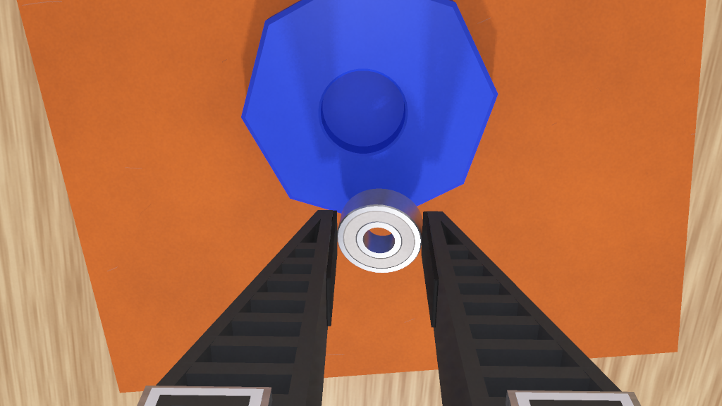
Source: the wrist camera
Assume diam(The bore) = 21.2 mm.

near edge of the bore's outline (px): [362, 71]
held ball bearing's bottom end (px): [381, 223]
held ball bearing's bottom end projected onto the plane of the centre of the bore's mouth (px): [381, 211]
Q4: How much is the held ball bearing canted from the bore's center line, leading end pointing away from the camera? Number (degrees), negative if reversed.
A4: -13
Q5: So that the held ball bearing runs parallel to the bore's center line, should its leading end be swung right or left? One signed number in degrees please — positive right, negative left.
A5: -6
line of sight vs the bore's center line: 13°
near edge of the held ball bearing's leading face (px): [380, 188]
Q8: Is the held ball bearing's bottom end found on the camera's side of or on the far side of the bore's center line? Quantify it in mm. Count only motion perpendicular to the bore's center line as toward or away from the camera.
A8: far side, 26 mm
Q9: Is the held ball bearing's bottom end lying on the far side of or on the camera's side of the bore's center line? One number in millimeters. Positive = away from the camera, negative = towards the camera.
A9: 26
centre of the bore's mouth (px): [363, 113]
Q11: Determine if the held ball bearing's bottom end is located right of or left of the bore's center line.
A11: right
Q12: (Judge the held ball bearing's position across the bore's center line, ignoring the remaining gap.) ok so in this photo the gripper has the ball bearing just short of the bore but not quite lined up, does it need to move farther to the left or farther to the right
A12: farther to the left
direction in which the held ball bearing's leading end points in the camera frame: [0.12, -0.56, 0.82]
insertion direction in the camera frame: [0.01, -0.36, 0.93]
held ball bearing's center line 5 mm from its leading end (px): [379, 235]
